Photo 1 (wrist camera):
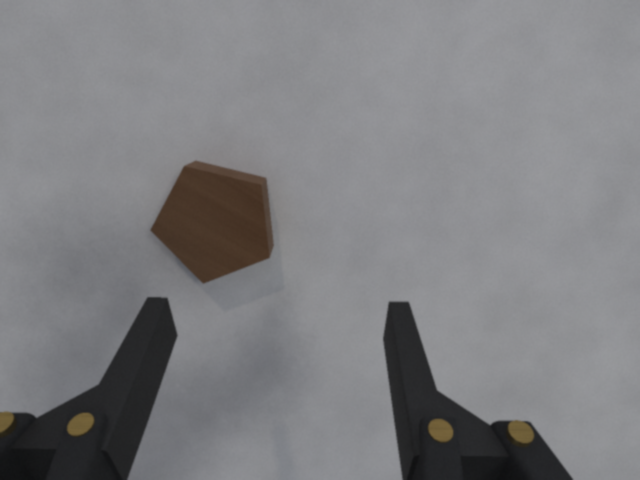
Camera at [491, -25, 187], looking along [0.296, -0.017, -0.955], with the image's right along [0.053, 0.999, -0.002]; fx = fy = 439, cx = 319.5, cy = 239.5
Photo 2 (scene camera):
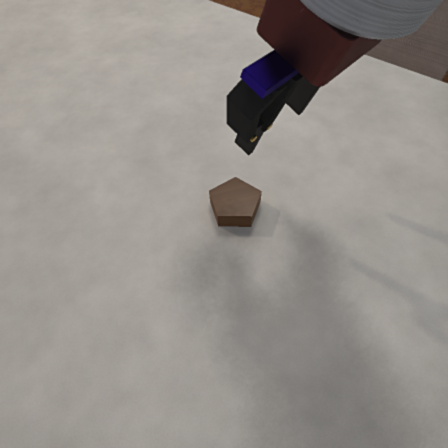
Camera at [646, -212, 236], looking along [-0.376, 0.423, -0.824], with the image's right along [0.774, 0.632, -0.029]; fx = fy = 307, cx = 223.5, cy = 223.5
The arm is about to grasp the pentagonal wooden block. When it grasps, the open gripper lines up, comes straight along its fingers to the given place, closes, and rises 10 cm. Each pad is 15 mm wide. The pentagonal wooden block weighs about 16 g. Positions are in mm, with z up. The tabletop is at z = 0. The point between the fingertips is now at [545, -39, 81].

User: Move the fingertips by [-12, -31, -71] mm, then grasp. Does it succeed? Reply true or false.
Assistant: true

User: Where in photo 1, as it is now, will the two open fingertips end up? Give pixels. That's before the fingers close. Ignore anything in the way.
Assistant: [149, 215] and [286, 217]
